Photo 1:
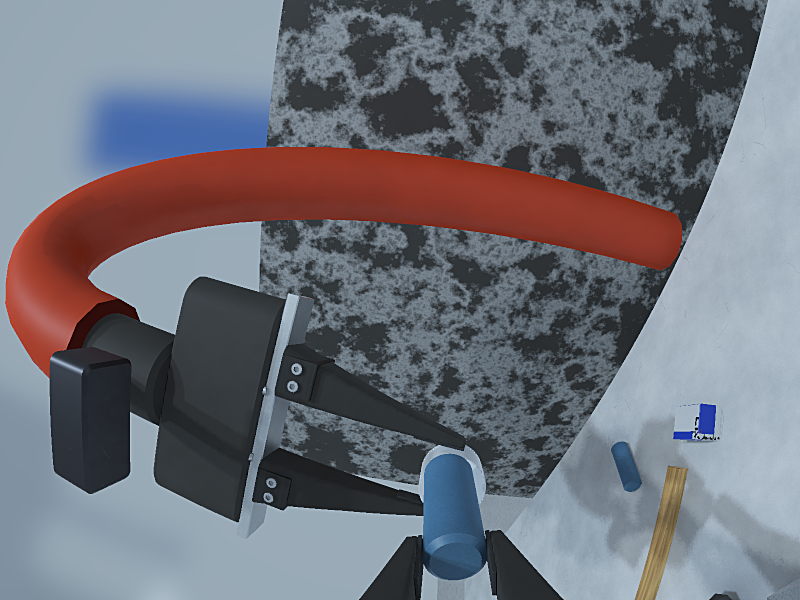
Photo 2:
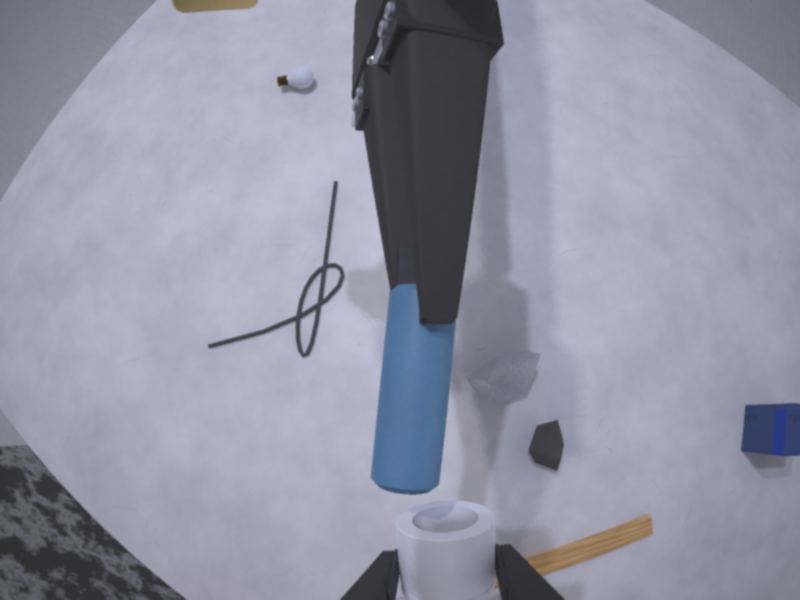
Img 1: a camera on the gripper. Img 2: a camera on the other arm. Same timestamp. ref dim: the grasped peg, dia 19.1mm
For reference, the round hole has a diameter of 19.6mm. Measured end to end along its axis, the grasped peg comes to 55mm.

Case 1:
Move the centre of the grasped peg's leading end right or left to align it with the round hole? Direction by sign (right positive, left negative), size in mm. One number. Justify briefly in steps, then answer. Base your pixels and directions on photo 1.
Leading end at (448, 472), round hole at (452, 488)
Gap along the axis ≈ 12.7 mm
Pushed straight in, it lands at (447, 462)
Its miss has a component of 3.5 px left
Scale that way ≈ 2.35 px/mm
Offset = 3.5 / 2.35 = 1.5 mm
Final answer: 1.5
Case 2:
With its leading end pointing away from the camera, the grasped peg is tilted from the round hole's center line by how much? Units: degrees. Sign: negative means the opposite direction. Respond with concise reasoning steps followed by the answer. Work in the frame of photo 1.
Leading end at (448, 472)
50 mm back along its center line: (454, 550)
If it were straight, that would be at (449, 527)
The difference has a component of 25.2 px farther from the camera
At about 2.87 px/mm, that's 25.2 / 2.87 = 8.8 mm
Its back end leans asin(8.8 / 50) = 10° that way, so its leading end points closer to the camera
Final answer: -10
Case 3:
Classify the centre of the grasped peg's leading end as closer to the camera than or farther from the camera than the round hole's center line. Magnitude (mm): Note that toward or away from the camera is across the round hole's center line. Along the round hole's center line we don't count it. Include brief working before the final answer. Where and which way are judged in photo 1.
Photo 1: leading end at (448, 472), round hole at (452, 488)
Photo 2: leading end at (404, 486), round hole at (445, 518)
Let g be the gap along the axis, d the offset away from photo 1's camera, and s the offset to the right in photo 1
s ≈ -1.5 mm
In photo 1 it looks -6.5 mm out along the axis: 0.36 g + 0.93 d + 0.01 s = -6.5
In photo 2 it looks 9.5 mm out along the axis: 0.91 g + 0.12 d + 0.39 s = 9.5
Solving: g = 12.6 mm, d = -11.9 mm
Final answer: closer, 11.9 mm
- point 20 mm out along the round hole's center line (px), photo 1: (453, 506)
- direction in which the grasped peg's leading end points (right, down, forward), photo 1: [0.06, -0.12, 0.99]
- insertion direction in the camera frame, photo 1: [0.10, 0.06, 0.99]
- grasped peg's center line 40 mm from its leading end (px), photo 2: (418, 344)
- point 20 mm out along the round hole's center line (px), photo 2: (442, 455)
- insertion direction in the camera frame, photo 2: [0.07, 0.99, -0.08]
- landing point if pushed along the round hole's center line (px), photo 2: (407, 527)
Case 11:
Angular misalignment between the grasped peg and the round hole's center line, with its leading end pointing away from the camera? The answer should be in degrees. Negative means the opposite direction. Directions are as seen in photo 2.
-4
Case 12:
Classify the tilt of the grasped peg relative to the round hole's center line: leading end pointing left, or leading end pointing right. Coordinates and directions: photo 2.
left
